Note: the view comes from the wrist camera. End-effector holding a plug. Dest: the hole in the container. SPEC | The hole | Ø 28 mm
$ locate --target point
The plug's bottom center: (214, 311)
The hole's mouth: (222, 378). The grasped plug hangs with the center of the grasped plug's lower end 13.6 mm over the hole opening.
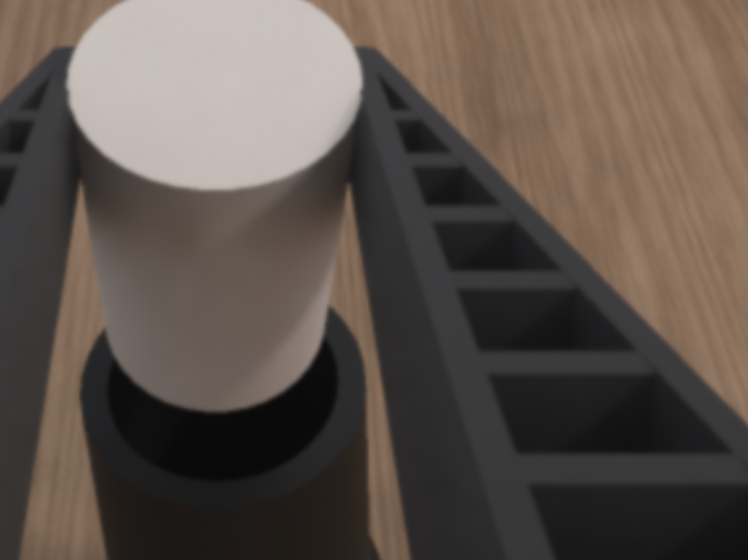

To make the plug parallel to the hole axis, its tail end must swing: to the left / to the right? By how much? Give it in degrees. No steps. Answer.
Left, 3 degrees
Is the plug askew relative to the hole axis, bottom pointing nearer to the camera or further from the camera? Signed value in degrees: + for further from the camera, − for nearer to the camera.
6
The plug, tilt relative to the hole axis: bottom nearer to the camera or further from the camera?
Further
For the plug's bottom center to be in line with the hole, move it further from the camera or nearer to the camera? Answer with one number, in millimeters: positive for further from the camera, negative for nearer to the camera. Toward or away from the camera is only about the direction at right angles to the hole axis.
1.8
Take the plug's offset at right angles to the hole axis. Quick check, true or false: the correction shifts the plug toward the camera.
False
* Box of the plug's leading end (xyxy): [105, 224, 323, 410]
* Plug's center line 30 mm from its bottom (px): (214, 130)
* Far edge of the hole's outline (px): (213, 290)
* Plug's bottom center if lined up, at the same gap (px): (214, 299)
